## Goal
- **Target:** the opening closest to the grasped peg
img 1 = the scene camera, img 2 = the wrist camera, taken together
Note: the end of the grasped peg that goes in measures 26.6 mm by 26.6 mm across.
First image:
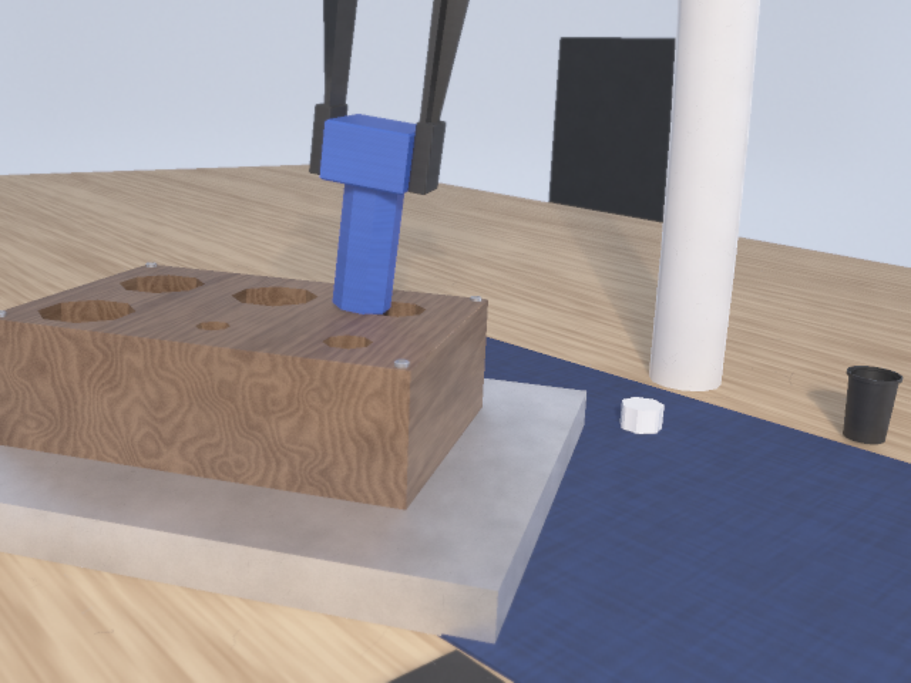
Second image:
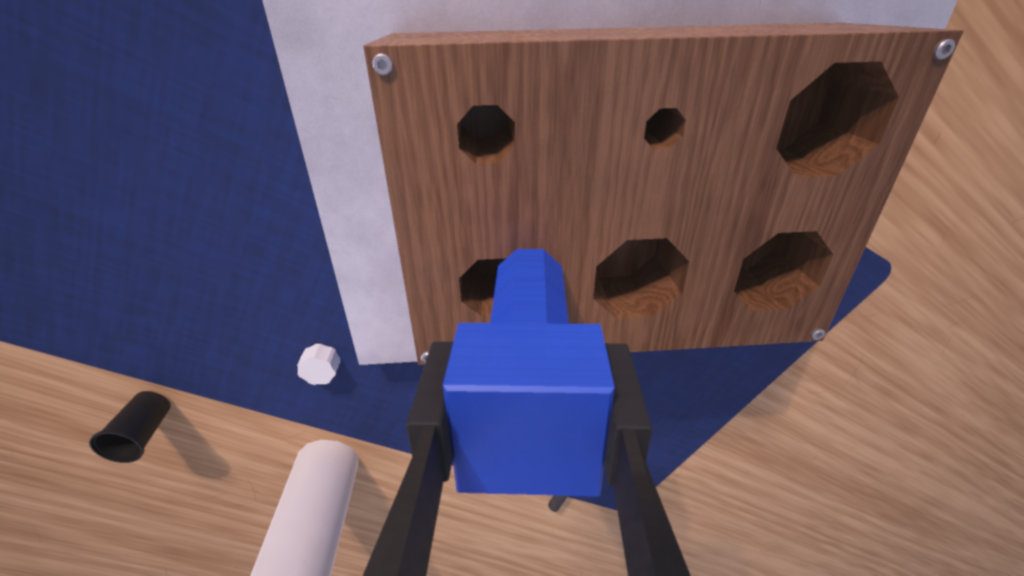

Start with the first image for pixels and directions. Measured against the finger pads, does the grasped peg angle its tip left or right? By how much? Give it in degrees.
0 deg
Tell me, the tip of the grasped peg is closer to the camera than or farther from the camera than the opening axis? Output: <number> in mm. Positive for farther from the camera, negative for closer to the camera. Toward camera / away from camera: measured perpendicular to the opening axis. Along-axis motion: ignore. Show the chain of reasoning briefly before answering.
The first image: tip at (361, 304), opening at (395, 309)
The second image: tip at (529, 277), opening at (493, 288)
Let g be the gap along the axis, d the offset away from the first image's camera, and s the offset to the right in the first image
s ≈ -16.6 mm
In the first image it looks 1.6 mm out along the axis: 0.97 g + 0.24 d = 1.6
In the second image it looks -3.7 mm out along the axis: 0.54 g + 0.8 d + 0.26 s = -3.7
Solving: g = 1.8 mm, d = -0.4 mm
Answer: -0.4
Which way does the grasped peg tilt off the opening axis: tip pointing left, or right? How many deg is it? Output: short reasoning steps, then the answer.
Tip at (361, 304)
50 mm back along its center line: (372, 205)
If it were straight, that would be at (363, 203)
The difference has a component of 9.5 px right
At about 2.09 px/mm, that's 9.5 / 2.09 = 4.5 mm
Its tail end leans asin(4.5 / 50) = 5° that way, so its tip points left
Answer: 5 deg left
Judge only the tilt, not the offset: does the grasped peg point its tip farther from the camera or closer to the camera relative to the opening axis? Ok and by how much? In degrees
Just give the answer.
4 deg farther
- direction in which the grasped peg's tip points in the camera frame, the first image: [-0.14, 0.93, 0.33]
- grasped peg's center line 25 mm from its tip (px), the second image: (529, 309)
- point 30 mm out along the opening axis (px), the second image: (496, 330)
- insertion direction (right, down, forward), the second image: [-0.07, -0.54, 0.84]
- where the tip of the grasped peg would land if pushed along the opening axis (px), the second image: (529, 275)
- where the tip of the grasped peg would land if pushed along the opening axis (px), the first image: (361, 308)
